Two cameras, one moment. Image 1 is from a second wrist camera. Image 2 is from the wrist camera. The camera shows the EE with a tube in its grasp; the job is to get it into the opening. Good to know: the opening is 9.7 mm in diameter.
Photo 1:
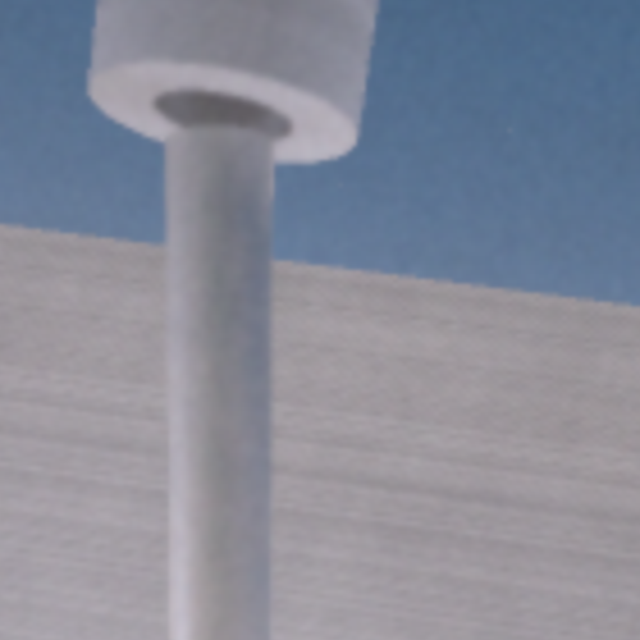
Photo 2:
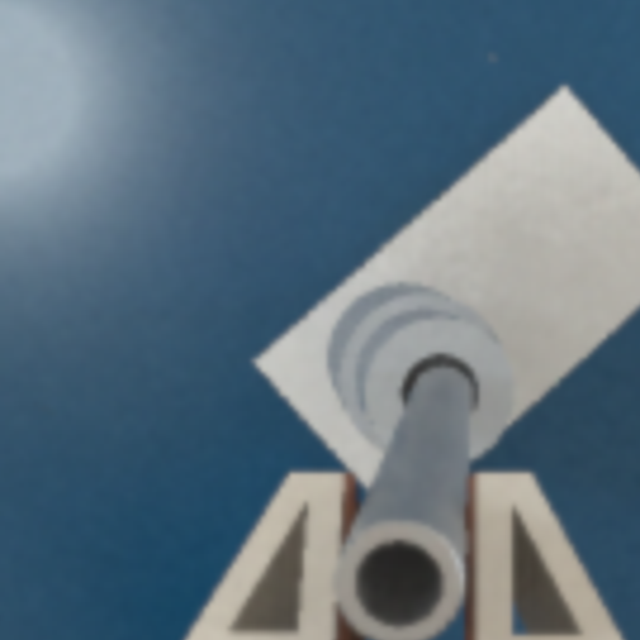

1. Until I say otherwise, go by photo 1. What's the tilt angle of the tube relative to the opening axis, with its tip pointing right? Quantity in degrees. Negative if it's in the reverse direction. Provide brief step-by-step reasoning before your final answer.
Tip at x=219, y=141
30 mm back along its center line: x=220, y=589
If it were straight, that would be at x=162, y=584
The difference has a component of 58.5 px right
At about 13.7 px/mm, that's 58.5 / 13.7 = 4.3 mm
Its back end leans asin(4.3 / 30) = 8° that way, so its tip points left
Answer: -8
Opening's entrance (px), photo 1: x=223, y=116
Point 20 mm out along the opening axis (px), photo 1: x=184, y=419
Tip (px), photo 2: x=442, y=396
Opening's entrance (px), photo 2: x=440, y=393
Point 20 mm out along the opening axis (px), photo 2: x=461, y=412
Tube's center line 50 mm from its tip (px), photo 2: x=431, y=443
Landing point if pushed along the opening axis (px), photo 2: x=440, y=395
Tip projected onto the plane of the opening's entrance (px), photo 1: x=222, y=115
